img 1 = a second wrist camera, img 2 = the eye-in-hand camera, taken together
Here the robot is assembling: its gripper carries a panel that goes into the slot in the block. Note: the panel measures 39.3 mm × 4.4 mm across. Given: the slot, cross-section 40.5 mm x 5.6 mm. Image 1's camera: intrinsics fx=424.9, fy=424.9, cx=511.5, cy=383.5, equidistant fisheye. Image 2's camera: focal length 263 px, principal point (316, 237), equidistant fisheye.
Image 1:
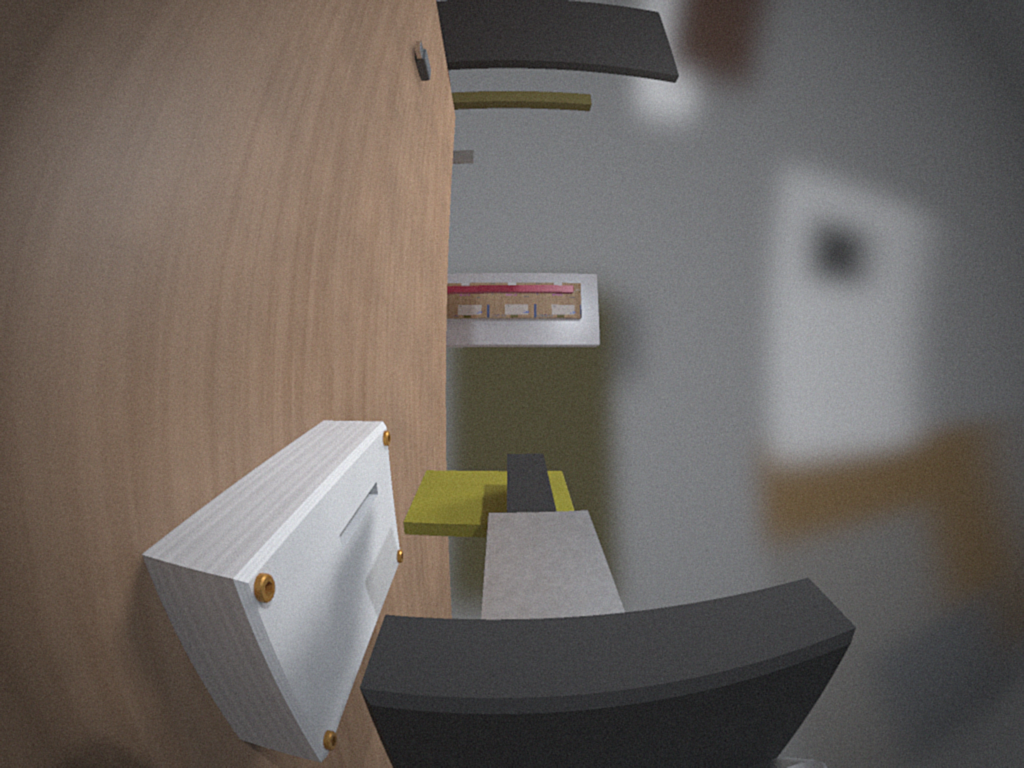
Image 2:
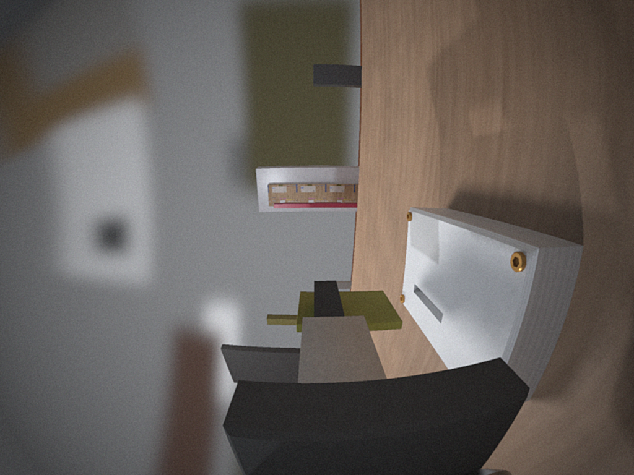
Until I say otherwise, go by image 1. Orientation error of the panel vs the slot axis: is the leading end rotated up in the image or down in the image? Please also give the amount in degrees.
0 deg

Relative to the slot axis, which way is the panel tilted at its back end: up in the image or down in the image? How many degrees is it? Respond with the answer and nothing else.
0 deg

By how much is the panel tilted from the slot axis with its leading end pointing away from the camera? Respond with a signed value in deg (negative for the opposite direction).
0

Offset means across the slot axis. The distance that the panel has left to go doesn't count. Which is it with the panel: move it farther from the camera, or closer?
Move it closer to the camera, 1.5 mm.

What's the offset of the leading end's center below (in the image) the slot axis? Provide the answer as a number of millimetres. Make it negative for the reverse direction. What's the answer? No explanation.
-5.6

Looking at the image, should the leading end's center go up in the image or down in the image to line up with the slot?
down
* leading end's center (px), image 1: (416, 498)
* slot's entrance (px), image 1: (361, 512)
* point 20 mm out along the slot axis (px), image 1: (418, 515)
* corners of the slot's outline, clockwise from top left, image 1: (376, 481), (378, 494), (342, 551), (339, 535)
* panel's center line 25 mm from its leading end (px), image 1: (491, 500)
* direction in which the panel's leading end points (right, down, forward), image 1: [-1.00, 0.00, -0.01]
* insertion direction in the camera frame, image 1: [-1.00, 0.01, -0.01]
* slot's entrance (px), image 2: (426, 301)
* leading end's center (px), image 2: (391, 307)
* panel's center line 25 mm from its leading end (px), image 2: (346, 309)
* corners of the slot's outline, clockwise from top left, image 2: (414, 283), (443, 313), (441, 323), (413, 291)
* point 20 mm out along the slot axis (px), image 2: (392, 303)
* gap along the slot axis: 18.9 mm
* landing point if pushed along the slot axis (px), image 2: (422, 305)
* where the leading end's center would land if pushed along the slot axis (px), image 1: (363, 496)
